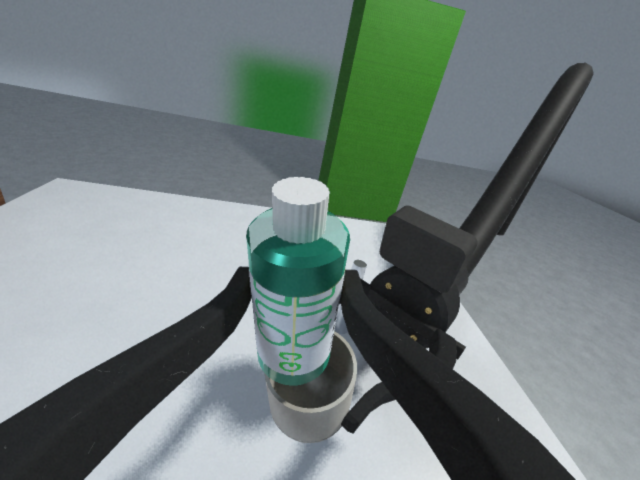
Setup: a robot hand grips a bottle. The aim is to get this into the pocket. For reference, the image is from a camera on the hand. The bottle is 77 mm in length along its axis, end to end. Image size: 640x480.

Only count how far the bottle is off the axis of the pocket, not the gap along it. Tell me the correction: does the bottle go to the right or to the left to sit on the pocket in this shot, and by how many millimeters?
To the right, 7.3 millimeters

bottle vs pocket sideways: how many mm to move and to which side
7.3 mm, right

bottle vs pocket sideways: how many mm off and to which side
7.3 mm, left

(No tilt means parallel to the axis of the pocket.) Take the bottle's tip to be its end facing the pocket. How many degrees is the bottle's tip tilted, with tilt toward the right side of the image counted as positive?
-3°

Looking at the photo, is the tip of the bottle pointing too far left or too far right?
It's pointing too far left.
